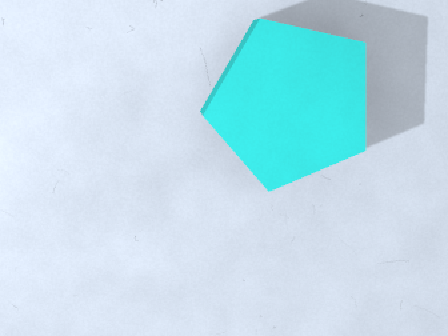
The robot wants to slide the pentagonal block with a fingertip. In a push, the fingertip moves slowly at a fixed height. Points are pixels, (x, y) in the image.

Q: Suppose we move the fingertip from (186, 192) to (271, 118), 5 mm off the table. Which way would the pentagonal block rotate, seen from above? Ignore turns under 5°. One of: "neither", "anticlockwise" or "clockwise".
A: neither
